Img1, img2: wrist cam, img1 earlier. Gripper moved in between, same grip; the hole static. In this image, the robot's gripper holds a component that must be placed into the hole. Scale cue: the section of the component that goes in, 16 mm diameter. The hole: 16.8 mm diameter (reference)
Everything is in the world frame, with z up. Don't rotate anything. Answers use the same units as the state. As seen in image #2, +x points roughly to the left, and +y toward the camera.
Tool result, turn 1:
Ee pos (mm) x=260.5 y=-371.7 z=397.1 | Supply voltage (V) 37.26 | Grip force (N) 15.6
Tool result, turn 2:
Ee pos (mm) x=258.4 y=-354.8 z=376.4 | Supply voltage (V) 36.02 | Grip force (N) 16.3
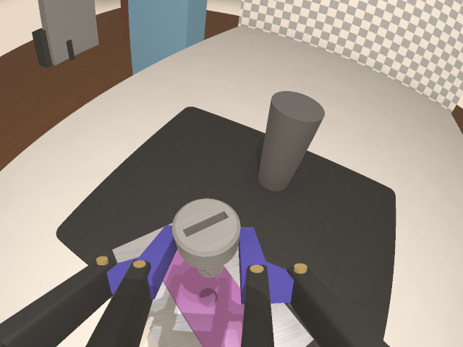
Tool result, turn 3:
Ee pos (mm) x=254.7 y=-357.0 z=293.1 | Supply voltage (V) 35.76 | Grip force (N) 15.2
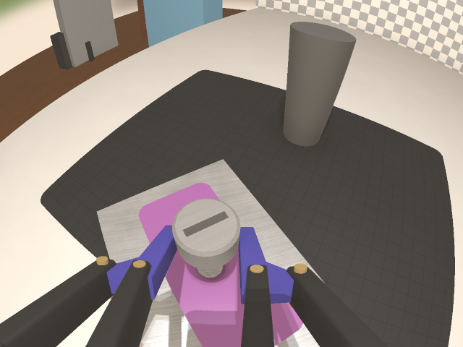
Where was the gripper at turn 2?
x=258.4 y=-354.8 z=376.4

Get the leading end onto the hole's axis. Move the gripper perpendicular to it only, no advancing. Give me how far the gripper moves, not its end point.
x=-1.2 y=0.0 z=0.0
